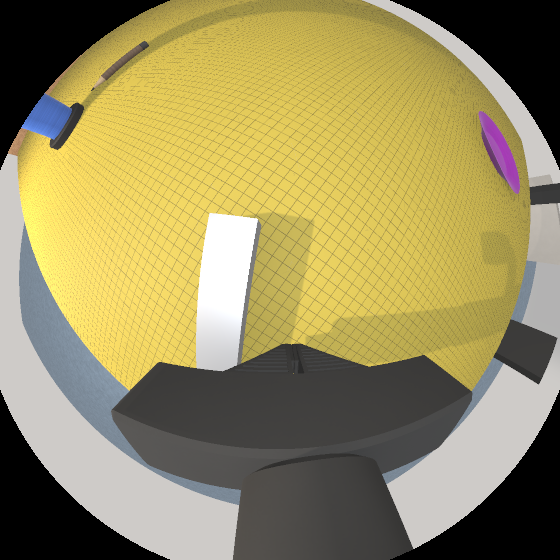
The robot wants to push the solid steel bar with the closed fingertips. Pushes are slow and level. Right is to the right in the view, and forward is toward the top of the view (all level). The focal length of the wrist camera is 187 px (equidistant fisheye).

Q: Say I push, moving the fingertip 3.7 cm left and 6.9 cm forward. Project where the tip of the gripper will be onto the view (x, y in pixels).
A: (231, 246)

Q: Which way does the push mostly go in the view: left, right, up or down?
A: up

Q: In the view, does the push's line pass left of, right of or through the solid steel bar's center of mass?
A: Right of it

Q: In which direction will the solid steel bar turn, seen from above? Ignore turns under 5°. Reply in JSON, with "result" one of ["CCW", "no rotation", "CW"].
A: {"result": "CCW"}

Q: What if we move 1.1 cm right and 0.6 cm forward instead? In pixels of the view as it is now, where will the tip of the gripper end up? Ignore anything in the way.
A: (308, 342)
